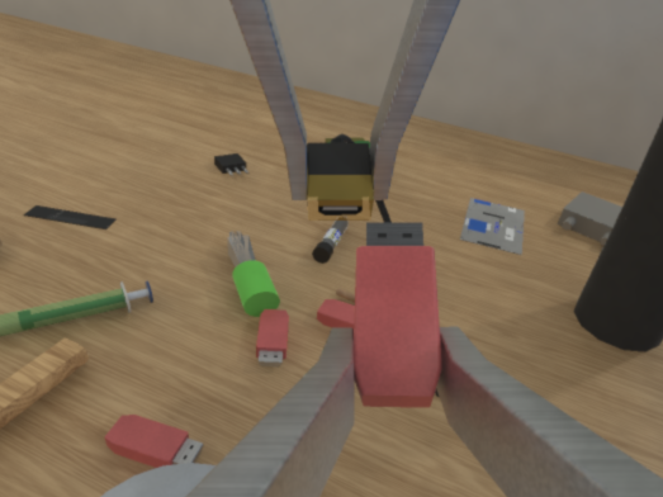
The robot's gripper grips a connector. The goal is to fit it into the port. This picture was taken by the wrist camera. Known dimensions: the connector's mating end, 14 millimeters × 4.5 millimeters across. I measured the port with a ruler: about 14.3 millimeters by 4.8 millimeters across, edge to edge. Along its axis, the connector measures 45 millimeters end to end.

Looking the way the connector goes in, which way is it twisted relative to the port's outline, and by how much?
Counterclockwise, 6°
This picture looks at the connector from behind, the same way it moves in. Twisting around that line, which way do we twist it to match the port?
Clockwise.
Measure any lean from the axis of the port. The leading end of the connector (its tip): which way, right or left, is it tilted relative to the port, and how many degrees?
Right, 5°
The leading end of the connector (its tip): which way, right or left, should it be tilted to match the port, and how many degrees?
Left, 5°
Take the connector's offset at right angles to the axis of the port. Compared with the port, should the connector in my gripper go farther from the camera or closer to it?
It should go farther from the camera.
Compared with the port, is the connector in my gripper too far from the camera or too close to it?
It's too close to the camera.
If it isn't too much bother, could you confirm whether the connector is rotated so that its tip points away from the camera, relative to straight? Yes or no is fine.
Yes
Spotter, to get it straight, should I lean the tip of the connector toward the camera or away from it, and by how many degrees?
Toward the camera, 3°
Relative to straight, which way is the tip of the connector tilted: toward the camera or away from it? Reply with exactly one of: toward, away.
away
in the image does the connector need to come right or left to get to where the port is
left
